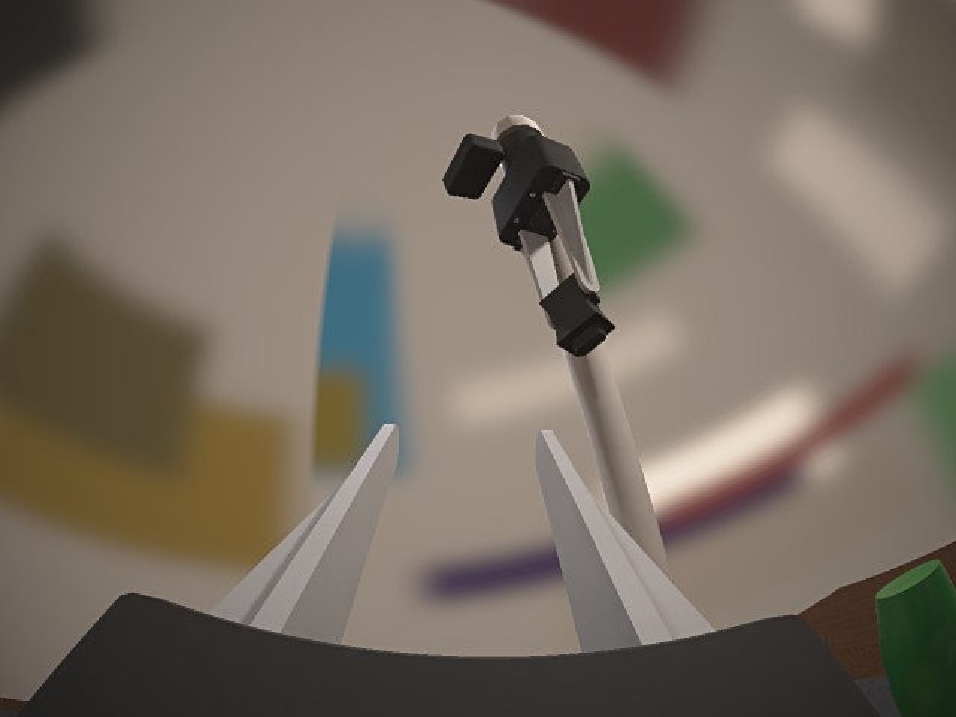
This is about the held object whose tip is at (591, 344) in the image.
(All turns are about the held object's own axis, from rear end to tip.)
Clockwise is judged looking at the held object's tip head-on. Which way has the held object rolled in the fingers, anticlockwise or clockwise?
Clockwise
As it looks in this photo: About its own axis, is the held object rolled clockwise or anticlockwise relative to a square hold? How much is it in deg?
Clockwise, 21°
